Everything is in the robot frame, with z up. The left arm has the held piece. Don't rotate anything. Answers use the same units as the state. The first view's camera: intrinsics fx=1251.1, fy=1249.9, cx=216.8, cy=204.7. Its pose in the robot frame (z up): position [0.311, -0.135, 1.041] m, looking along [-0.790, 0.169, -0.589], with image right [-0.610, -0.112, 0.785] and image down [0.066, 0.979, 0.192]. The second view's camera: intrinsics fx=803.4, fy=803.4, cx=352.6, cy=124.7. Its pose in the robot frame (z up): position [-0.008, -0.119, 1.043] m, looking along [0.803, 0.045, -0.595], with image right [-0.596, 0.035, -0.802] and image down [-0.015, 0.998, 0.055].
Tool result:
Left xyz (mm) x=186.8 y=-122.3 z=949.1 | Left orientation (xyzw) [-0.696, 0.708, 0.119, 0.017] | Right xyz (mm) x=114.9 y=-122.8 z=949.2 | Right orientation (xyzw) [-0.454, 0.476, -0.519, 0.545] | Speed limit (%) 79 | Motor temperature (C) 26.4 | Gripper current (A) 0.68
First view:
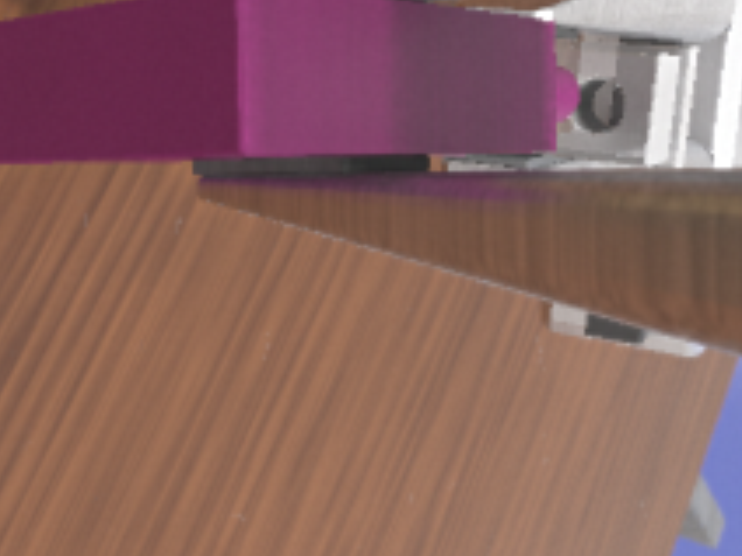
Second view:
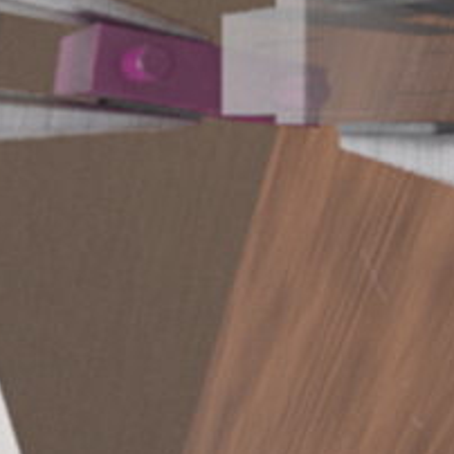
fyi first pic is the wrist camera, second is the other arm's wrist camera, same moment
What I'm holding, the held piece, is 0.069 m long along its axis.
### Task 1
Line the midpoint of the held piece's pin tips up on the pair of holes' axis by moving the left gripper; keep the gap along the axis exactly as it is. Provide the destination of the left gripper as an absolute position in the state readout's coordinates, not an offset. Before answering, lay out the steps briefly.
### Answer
Now at x=186.8 y=-122.3 z=949.1
Move by x=0.4 y=-0.2 z=-3.0
x: 186.8 + 0.4 = 187.2
y: -122.3 - 0.2 = -122.5
z: 949.1 - 3.0 = 946.1
So: x=187.2 y=-122.5 z=946.1

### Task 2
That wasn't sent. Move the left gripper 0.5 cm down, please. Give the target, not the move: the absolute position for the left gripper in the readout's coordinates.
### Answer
x=186.8 y=-122.3 z=944.1

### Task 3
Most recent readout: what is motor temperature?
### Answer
26.4 C
